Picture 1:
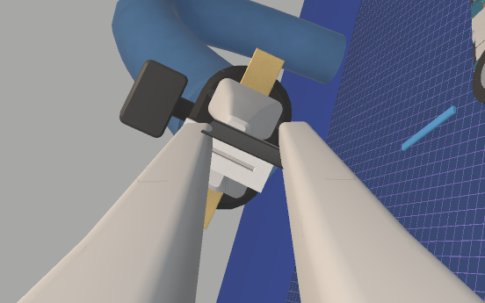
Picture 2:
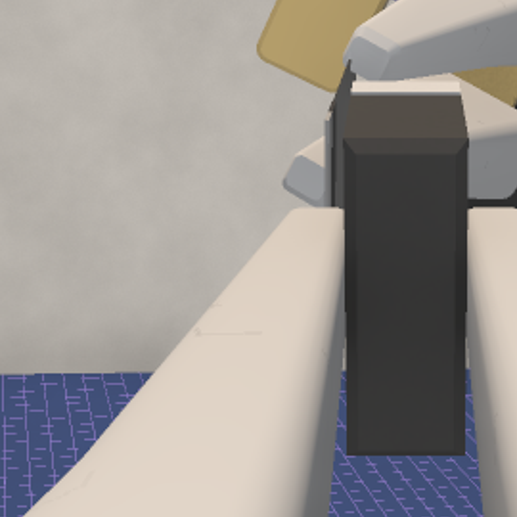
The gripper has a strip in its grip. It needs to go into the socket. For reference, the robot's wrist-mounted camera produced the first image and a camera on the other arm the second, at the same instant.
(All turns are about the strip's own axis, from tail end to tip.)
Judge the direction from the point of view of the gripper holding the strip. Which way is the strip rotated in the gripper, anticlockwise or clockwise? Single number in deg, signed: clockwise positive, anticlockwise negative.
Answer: 25
